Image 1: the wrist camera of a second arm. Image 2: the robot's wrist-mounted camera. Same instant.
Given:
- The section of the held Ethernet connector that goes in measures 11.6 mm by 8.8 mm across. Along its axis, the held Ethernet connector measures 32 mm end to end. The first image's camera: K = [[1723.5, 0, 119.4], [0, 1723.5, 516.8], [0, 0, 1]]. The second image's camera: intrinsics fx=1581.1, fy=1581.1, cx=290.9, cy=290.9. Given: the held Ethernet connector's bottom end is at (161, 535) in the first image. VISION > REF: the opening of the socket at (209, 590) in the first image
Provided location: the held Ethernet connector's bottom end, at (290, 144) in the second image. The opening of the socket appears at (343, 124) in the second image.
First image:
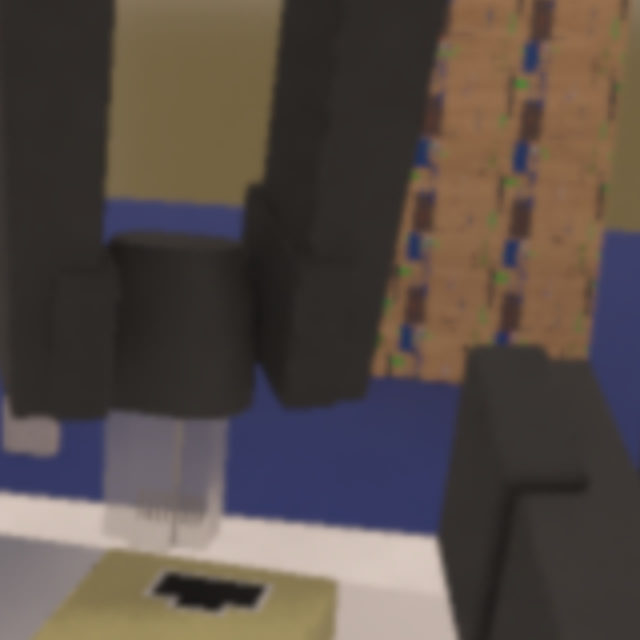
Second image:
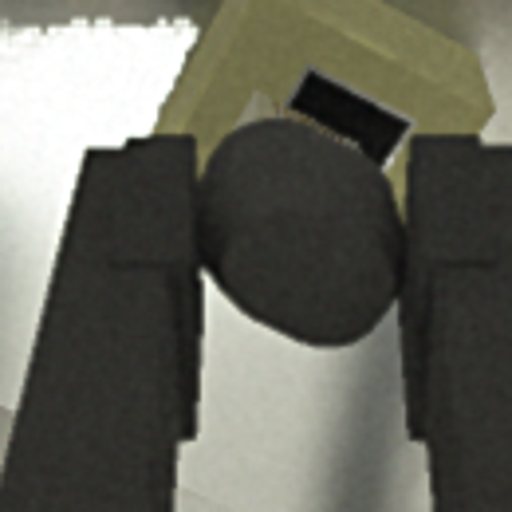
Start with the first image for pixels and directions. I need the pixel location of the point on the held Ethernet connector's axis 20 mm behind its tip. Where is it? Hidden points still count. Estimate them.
(170, 357)

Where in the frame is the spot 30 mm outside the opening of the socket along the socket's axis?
(220, 329)

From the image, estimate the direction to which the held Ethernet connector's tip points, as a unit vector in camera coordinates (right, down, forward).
[-0.04, 0.95, 0.31]

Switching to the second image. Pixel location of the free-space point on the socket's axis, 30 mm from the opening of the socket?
(357, 255)

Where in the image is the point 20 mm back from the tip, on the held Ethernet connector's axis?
(300, 221)

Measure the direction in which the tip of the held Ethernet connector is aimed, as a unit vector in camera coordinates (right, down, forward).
[-0.04, -0.42, 0.91]

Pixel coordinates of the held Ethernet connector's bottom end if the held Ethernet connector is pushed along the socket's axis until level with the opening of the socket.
(290, 119)

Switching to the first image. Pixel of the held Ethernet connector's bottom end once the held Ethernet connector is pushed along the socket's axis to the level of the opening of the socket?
(159, 591)

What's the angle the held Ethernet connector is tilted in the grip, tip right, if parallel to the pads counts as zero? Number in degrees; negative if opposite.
-2

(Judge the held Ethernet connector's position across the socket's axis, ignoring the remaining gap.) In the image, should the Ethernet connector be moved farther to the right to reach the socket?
Yes

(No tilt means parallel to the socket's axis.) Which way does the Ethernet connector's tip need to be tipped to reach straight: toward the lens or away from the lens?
Away from the lens, by 3°.

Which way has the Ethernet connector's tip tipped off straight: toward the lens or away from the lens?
Toward the lens, by 3°.

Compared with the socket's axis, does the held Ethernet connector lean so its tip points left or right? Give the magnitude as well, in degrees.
1° left

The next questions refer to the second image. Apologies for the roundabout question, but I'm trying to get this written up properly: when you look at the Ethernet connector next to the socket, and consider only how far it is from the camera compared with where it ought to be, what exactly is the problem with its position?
It's too close to the camera

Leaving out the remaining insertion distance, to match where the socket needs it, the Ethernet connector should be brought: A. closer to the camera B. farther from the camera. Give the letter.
B
